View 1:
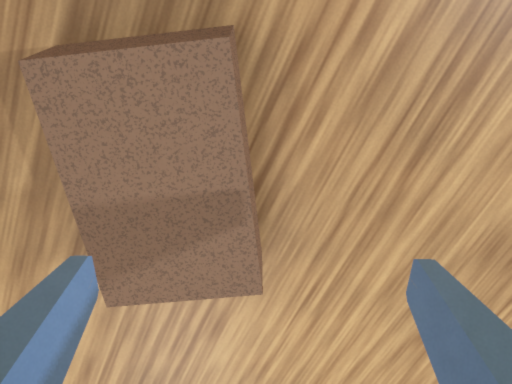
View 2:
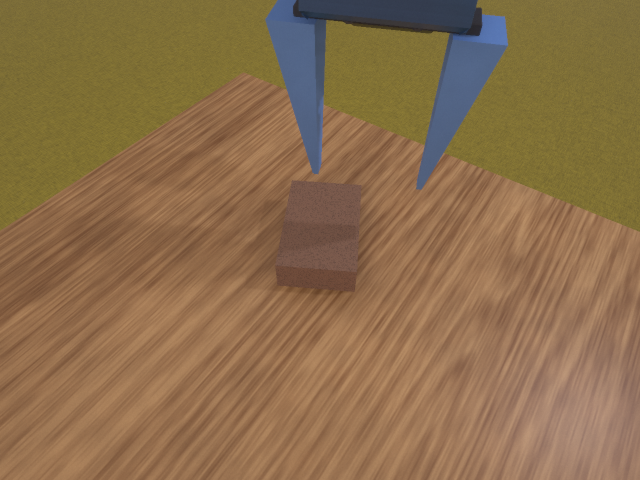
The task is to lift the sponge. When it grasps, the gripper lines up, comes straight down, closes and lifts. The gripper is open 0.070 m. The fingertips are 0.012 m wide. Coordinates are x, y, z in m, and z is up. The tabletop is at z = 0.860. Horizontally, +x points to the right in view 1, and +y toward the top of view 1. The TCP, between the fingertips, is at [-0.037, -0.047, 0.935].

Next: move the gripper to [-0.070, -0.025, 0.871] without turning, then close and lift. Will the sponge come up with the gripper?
Yes
